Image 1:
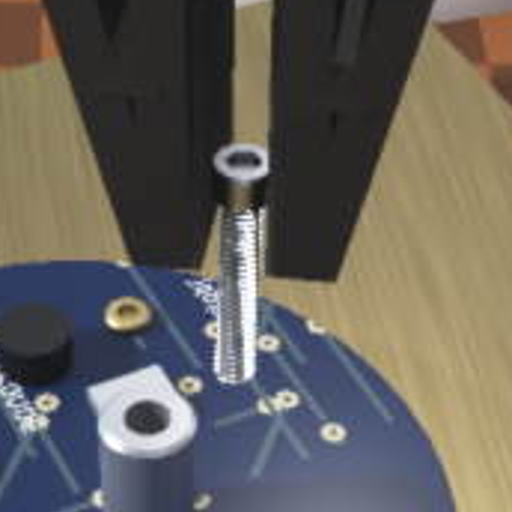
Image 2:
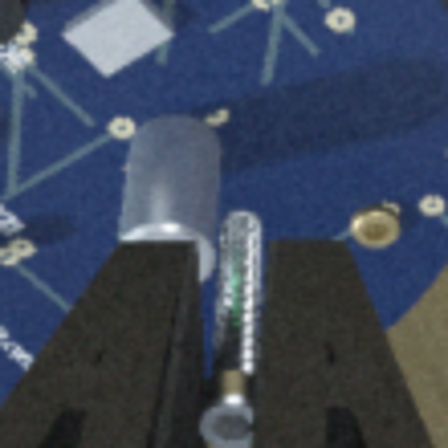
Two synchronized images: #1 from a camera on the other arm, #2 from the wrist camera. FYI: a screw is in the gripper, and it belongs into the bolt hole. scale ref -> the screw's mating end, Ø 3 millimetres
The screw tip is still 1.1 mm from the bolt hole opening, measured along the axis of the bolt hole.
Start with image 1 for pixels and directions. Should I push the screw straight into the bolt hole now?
Not yet. Tilt the screw's tail end 3° to the near side, pivoting on its leading end. Move the screw 6.5 mm left and 3.7 mm to the near side. Then guide it straight in.

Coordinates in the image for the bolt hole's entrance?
[147, 417]

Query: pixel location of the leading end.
[234, 373]

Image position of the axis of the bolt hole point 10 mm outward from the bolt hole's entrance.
[145, 319]

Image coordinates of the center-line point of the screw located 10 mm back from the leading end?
[239, 268]

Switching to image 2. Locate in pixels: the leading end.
[241, 225]

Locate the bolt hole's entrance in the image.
[165, 262]

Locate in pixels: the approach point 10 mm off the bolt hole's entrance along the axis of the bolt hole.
[155, 366]

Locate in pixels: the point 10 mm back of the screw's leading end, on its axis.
[237, 322]

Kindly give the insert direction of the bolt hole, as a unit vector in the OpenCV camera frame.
[-0.04, -0.57, 0.82]

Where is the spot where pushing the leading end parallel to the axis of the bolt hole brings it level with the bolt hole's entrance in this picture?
[242, 214]

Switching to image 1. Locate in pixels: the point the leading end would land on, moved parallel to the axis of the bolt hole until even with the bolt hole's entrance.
[234, 383]
